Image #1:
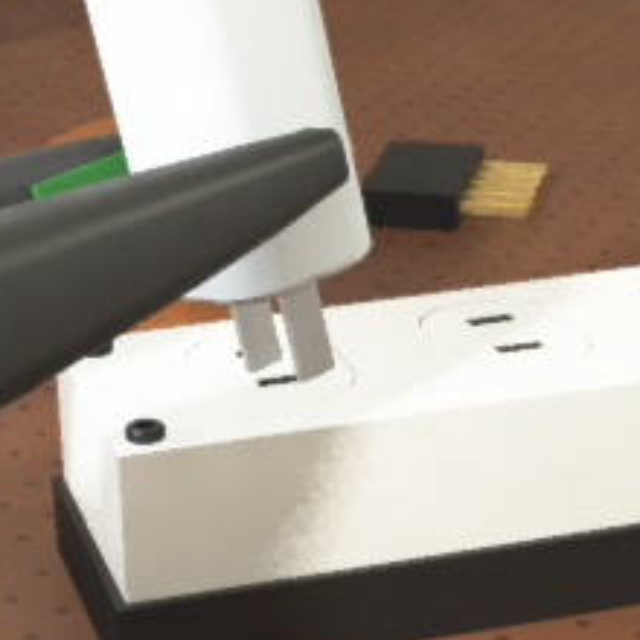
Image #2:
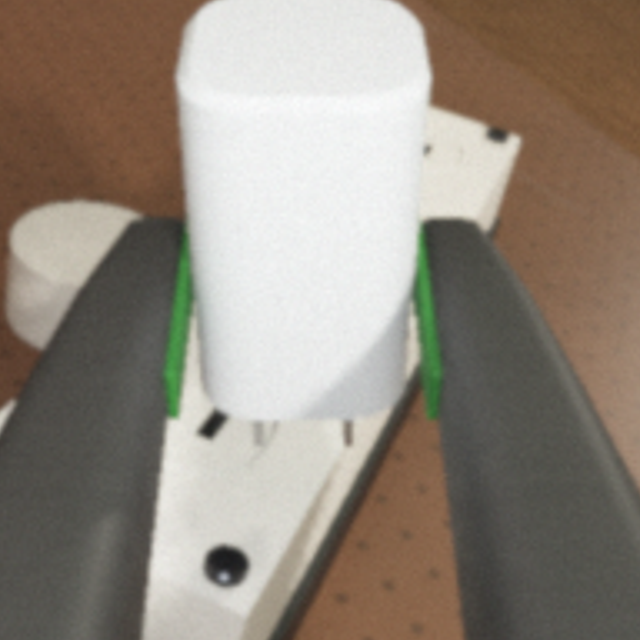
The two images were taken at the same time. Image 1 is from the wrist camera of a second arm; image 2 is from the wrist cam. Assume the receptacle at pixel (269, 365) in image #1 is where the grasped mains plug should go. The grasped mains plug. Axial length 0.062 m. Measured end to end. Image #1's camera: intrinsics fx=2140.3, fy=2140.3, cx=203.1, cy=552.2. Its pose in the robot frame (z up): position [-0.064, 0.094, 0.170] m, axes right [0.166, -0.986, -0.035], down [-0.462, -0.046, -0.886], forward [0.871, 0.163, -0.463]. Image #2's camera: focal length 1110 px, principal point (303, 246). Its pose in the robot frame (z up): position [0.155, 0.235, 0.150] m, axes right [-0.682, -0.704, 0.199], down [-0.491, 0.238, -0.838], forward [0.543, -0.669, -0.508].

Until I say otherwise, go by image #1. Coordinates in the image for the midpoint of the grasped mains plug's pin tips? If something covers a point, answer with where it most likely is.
(290, 371)

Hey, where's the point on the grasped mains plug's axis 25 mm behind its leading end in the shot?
(252, 211)

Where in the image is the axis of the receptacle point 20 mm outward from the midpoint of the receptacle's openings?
(267, 245)

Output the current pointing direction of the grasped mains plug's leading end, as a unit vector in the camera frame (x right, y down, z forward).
[0.24, 0.90, 0.36]

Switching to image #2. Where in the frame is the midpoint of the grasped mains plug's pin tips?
(303, 432)

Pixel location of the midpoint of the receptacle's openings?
(176, 407)

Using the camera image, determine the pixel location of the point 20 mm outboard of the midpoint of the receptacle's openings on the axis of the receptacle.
(196, 301)

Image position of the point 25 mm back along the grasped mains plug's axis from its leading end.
(303, 299)

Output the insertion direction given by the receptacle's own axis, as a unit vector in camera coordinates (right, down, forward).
[-0.20, 0.84, 0.51]

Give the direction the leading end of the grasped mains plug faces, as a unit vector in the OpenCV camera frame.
[0.00, 0.79, 0.61]

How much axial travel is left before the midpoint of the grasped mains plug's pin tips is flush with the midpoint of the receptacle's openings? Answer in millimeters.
8 mm

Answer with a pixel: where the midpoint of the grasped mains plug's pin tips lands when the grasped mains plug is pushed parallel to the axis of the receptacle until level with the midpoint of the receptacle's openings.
(293, 470)

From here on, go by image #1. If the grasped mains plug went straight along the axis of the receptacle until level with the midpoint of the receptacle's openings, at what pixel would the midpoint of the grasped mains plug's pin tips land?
(291, 417)

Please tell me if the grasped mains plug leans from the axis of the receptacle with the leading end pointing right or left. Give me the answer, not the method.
Right

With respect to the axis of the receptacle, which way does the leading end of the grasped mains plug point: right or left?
Right

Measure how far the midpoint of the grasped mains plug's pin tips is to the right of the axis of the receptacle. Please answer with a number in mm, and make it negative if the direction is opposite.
3

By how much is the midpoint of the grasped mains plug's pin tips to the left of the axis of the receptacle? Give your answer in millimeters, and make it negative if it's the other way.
-3

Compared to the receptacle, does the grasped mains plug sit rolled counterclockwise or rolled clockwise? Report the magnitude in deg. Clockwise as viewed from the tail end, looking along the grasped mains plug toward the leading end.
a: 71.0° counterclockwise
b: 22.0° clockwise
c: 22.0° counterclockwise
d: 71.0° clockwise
c

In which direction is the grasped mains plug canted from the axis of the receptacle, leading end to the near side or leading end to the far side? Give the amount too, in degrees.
5.3° to the near side

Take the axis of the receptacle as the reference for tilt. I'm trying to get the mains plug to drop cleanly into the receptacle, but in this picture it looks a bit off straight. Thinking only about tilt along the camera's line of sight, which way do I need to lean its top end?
Toward the camera

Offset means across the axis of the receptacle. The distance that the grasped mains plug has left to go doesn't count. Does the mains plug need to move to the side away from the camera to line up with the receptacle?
Yes

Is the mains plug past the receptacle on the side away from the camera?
No

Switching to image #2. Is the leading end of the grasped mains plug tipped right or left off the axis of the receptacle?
Right

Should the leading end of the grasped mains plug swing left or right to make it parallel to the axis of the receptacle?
Left

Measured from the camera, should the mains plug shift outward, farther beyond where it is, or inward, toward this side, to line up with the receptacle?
Outward
